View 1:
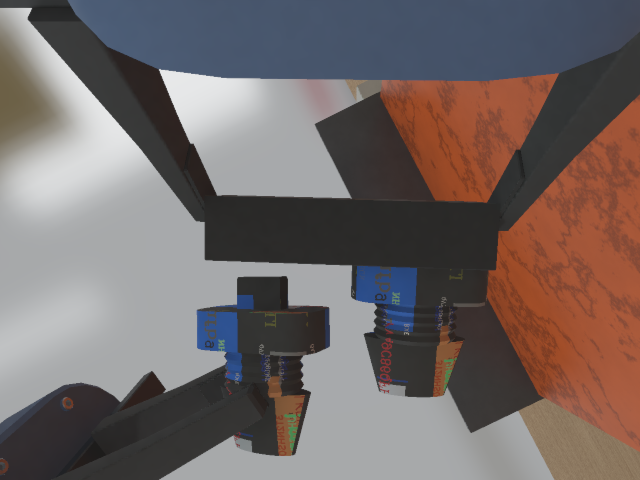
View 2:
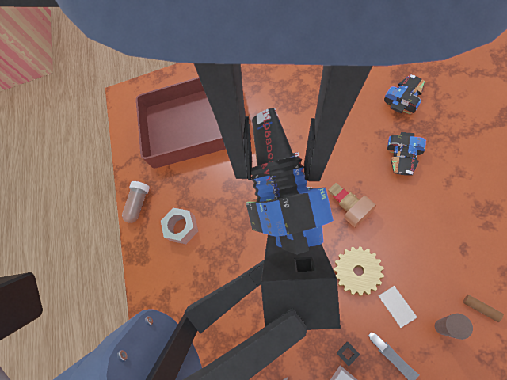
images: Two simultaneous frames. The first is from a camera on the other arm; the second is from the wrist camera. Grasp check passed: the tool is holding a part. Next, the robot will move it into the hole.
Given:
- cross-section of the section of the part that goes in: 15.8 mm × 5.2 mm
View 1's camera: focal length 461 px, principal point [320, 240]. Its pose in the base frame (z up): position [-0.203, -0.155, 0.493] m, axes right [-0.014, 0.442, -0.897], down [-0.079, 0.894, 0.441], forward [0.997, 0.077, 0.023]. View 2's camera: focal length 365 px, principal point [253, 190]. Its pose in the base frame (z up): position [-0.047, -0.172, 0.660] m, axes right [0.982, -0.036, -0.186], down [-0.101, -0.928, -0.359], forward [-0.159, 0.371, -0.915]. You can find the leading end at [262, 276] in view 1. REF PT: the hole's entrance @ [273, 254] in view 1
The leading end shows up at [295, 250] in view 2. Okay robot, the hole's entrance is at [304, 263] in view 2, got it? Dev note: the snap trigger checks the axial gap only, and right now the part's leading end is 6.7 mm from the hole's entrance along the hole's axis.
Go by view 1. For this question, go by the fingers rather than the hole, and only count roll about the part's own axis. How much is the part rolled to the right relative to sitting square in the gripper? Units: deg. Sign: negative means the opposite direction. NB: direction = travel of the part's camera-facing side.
-20
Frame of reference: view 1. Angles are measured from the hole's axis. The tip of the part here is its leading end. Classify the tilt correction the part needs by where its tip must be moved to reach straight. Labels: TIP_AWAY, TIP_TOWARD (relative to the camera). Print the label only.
TIP_TOWARD
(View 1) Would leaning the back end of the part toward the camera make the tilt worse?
Yes
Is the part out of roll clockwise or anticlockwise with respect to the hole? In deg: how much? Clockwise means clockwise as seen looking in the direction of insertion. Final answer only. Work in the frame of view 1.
Anticlockwise, 20°
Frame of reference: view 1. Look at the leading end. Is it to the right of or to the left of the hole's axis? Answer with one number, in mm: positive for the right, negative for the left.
-3.6
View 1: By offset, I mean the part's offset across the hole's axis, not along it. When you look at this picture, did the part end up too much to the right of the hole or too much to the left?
left
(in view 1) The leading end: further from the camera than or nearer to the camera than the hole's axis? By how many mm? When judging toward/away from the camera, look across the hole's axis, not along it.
Nearer, 2.7 mm
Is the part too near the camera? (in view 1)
Yes
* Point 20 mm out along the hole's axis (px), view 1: [272, 314]
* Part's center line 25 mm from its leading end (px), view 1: [263, 355]
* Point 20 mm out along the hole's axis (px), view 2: [300, 214]
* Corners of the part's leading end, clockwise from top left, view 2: [283, 249], [293, 246], [308, 250], [296, 254]
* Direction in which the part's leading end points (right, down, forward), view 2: [0.23, 0.97, 0.03]
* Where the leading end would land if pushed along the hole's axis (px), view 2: [296, 266]
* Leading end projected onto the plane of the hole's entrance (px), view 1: [262, 255]
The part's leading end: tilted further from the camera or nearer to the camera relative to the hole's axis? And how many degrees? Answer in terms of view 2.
Nearer, 3°
